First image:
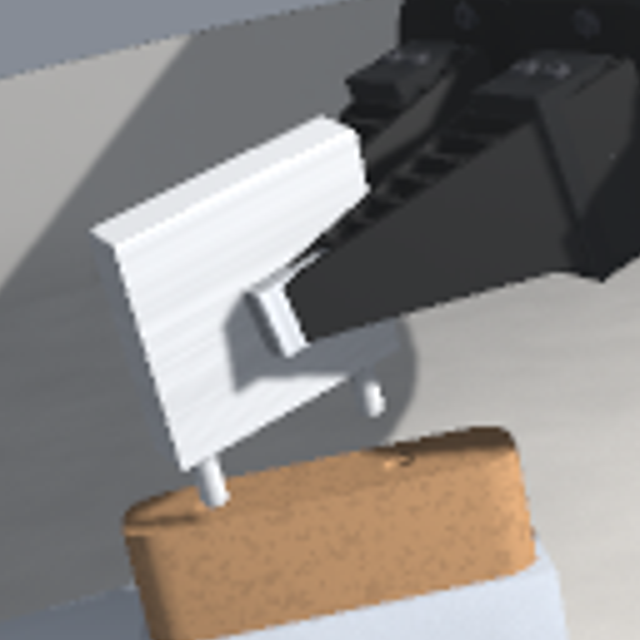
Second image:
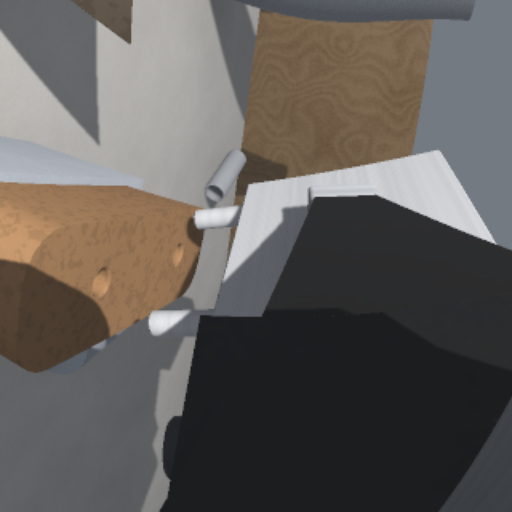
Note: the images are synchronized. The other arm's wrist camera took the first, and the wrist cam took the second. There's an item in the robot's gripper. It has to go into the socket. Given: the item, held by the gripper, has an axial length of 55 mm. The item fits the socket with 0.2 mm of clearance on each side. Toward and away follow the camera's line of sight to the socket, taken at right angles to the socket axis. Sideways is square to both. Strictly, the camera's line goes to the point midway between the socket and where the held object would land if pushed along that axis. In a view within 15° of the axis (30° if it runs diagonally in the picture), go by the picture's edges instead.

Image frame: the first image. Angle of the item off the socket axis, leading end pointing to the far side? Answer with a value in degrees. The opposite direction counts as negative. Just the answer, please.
20
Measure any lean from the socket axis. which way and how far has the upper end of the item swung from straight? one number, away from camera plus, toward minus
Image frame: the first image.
-20°
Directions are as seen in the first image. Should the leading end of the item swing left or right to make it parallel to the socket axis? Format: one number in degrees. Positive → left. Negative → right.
2
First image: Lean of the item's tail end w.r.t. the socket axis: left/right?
Left
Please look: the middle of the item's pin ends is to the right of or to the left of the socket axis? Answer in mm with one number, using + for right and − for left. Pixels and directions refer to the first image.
-0.7
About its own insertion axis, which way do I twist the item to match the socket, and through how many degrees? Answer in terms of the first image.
Clockwise, through 28 degrees.
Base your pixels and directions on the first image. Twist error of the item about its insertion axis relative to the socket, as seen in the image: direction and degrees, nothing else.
counterclockwise 28°
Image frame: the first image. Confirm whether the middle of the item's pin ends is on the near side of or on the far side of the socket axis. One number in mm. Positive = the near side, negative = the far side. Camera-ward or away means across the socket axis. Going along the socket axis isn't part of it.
2.3
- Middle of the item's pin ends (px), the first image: [294, 455]
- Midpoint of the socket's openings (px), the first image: [304, 482]
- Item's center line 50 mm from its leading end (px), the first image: [230, 206]
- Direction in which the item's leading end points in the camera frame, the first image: [0.17, 0.72, 0.67]
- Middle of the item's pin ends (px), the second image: [176, 264]
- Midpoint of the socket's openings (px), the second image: [146, 267]
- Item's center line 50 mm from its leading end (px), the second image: [444, 227]
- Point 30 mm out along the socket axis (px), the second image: [297, 310]
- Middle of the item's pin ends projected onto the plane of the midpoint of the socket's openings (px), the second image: [149, 255]
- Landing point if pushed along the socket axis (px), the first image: [301, 487]
